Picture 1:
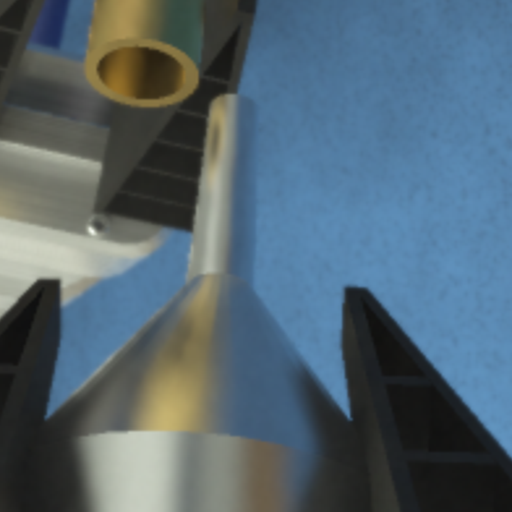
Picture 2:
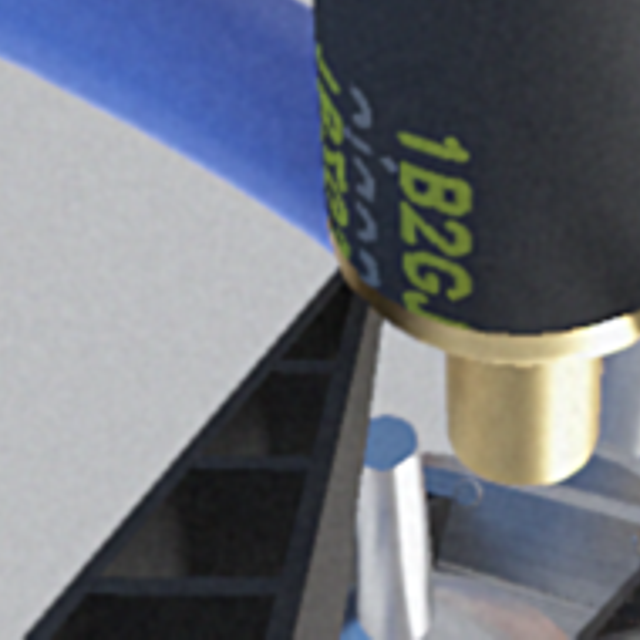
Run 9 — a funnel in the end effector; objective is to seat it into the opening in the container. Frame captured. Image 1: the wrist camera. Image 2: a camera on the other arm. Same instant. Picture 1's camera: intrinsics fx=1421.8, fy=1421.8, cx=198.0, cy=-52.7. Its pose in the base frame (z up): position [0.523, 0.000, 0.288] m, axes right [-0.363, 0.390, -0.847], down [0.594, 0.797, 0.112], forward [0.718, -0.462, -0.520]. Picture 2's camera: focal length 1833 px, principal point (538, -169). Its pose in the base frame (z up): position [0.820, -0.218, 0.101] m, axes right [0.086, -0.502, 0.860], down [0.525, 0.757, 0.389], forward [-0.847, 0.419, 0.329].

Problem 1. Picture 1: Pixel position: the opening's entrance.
(141, 73)
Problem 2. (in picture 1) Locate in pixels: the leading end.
(234, 109)
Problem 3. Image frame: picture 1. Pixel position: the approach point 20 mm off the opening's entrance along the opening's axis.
(125, 192)
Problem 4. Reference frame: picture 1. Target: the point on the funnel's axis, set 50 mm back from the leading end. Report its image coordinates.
(208, 435)
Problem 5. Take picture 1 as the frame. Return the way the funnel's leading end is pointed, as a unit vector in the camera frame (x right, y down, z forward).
[0.08, -0.72, 0.68]
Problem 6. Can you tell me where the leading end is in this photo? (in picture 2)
(384, 442)
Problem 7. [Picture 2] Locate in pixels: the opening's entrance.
(521, 422)
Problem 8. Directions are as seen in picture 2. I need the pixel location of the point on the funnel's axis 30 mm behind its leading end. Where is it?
(396, 607)
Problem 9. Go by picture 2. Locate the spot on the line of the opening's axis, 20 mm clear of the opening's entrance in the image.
(520, 541)
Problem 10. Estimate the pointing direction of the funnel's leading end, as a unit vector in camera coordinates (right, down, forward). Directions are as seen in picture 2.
[0.00, -0.83, -0.55]
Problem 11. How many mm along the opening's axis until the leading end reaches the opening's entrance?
0.7 mm
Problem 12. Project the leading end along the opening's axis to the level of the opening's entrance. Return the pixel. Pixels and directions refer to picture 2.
(384, 437)
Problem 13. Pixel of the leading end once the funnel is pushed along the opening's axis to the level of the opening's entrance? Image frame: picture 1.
(234, 104)
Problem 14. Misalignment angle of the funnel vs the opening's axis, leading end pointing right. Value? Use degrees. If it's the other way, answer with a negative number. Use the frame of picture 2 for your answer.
-1
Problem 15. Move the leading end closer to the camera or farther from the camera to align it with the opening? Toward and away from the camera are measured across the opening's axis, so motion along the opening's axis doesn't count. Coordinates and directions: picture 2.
farther
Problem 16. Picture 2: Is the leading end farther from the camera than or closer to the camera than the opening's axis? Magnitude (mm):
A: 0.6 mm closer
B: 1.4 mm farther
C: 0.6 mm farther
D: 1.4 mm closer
D
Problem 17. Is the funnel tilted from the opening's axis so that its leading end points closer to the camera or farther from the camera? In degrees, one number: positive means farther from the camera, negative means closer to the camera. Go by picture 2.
-2
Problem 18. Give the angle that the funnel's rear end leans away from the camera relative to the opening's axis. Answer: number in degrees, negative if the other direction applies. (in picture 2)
2
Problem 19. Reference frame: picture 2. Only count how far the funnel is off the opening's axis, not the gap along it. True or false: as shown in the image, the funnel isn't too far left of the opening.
False
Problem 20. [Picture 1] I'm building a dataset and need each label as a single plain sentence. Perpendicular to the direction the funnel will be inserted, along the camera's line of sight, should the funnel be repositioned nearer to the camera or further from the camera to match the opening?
It should be repositioned nearer to the camera.
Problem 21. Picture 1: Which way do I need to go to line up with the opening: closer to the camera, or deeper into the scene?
Closer to the camera.
